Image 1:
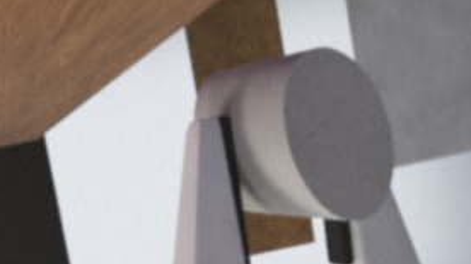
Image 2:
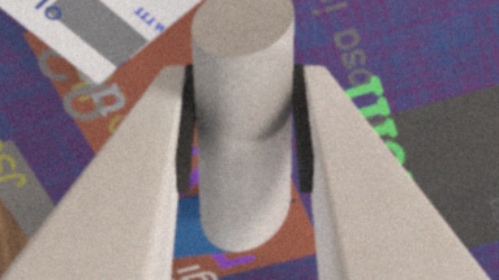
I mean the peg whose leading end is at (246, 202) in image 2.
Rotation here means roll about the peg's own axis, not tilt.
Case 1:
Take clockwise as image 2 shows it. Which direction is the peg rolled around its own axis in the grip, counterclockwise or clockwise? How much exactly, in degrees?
clockwise, 13°

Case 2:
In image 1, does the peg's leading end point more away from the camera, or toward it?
toward
